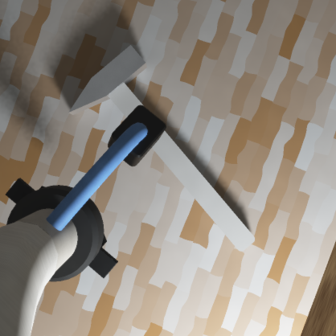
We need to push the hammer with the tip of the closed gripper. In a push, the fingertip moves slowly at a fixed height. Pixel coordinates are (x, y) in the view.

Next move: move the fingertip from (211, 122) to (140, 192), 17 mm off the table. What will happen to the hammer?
It slides, and turns clockwise by about 35° (seen from above).
